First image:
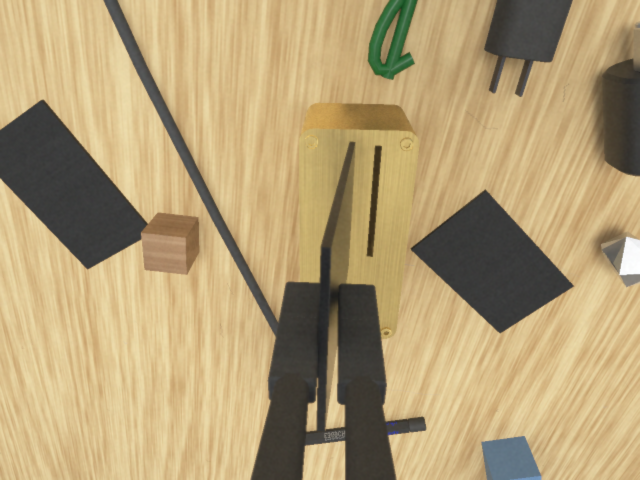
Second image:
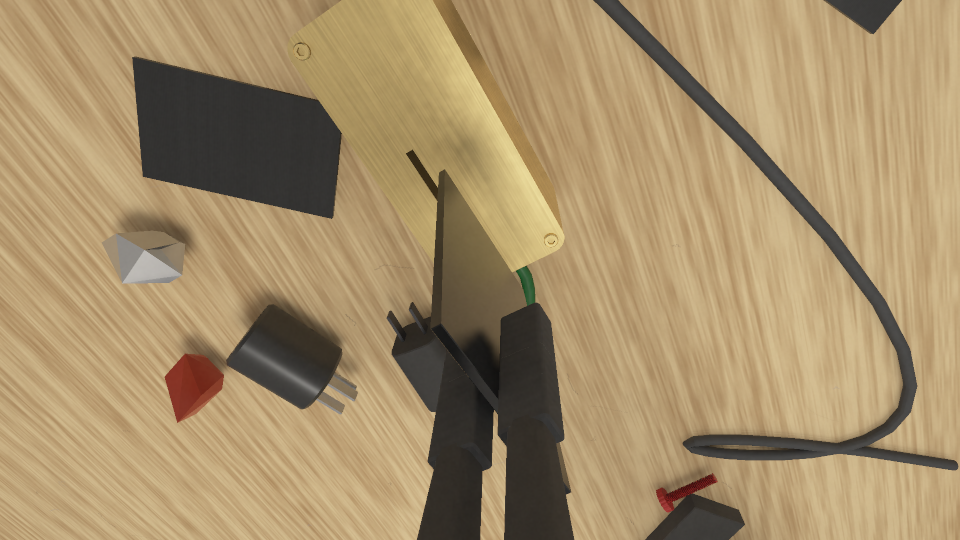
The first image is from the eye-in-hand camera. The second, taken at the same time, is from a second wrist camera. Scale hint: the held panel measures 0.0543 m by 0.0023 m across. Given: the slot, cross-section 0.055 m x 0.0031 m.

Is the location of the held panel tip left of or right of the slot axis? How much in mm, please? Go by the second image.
13.5 mm right

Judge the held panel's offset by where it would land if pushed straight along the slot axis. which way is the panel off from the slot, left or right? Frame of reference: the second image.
right

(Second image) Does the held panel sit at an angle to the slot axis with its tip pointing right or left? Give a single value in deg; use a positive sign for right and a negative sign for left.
-6

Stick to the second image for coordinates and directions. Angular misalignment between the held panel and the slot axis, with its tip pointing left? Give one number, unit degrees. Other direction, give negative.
6

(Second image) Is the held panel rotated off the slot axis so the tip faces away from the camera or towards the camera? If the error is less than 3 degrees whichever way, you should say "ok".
ok

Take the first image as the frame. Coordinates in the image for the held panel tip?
(349, 207)

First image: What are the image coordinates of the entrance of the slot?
(373, 204)

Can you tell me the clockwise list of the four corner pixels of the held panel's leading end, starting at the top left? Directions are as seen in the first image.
(349, 141), (355, 141), (348, 264), (343, 264)

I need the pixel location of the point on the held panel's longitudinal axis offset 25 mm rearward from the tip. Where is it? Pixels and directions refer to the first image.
(344, 232)

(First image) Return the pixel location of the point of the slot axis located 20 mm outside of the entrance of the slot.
(376, 224)

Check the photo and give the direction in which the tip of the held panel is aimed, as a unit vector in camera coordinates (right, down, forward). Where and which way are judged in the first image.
[0.13, -0.44, 0.89]

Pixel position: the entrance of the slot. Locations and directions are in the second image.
(449, 213)

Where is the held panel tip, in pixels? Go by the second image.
(483, 234)

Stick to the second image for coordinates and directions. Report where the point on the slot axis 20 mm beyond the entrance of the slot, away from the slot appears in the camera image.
(444, 235)

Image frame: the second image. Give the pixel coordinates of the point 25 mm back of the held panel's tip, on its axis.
(488, 268)

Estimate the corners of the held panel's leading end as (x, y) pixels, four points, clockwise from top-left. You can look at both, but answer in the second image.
(438, 172), (444, 168), (523, 289), (517, 292)

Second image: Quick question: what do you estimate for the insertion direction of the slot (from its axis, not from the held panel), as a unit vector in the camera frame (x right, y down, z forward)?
[0.04, -0.48, 0.87]

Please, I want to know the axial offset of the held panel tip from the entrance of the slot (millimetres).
18.5

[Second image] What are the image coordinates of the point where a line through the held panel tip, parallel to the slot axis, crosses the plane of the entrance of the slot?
(485, 213)

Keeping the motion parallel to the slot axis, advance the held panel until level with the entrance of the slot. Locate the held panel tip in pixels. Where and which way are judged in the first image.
(348, 189)
